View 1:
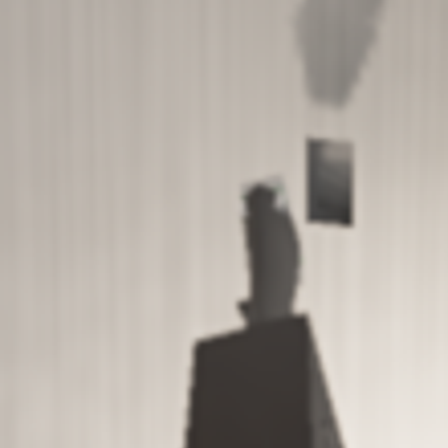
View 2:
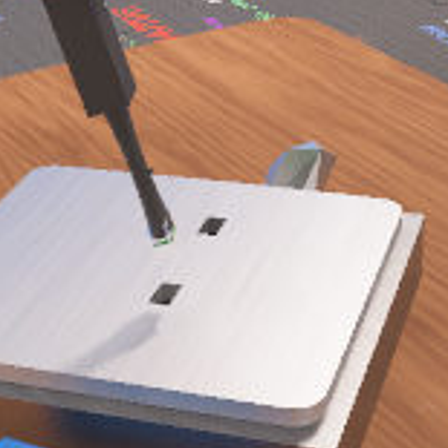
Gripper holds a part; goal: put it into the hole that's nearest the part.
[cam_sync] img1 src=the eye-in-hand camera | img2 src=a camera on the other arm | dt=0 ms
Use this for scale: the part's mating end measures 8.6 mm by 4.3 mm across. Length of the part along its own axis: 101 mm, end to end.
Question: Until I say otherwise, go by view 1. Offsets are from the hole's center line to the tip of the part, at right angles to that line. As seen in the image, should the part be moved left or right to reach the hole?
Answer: Right

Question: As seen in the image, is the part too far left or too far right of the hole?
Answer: Too far left

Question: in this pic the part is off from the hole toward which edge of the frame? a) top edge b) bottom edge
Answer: a

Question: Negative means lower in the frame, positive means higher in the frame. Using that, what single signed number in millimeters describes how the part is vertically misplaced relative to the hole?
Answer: +0.9 mm

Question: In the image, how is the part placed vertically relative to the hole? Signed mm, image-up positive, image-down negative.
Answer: +0.9 mm

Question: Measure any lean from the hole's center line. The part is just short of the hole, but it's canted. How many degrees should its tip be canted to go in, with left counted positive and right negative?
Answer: -17°

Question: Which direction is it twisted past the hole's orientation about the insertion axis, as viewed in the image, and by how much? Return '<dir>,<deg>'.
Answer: counterclockwise,15

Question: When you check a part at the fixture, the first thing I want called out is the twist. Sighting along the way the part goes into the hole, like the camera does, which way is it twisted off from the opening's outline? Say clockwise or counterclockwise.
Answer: counterclockwise
